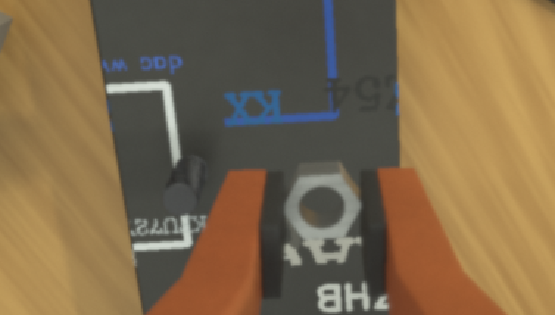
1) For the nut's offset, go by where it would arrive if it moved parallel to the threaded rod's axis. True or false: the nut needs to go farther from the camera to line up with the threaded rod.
True

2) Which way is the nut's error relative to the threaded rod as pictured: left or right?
Right

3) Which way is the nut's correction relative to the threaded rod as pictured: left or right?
Left
